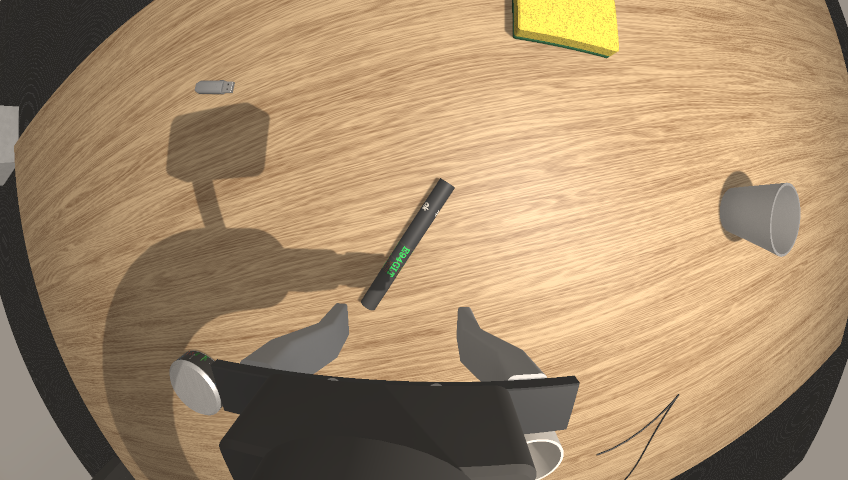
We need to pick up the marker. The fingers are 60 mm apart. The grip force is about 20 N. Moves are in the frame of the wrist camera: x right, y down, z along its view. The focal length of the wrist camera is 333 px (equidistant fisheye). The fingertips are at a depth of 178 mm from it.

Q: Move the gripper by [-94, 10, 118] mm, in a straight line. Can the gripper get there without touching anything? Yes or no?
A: Yes

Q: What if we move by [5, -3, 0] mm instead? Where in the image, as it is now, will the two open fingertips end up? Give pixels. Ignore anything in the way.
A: [356, 315] and [465, 318]

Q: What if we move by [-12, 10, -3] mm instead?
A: [327, 337] and [435, 342]

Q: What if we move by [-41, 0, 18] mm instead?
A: [292, 310] and [386, 316]

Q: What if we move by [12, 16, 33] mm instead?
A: [378, 332] and [470, 334]
